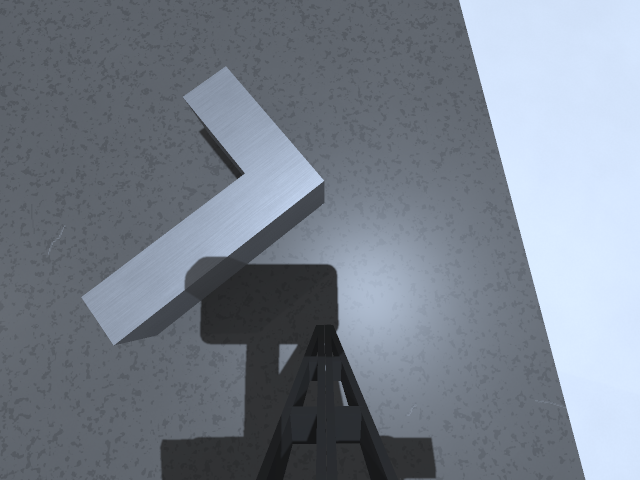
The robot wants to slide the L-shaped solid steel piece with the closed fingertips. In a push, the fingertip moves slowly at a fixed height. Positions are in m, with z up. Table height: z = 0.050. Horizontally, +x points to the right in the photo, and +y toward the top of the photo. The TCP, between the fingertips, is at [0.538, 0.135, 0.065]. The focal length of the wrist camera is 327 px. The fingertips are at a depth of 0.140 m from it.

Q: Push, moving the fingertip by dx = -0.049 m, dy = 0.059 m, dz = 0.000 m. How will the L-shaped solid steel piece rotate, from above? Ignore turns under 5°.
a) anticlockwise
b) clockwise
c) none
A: c
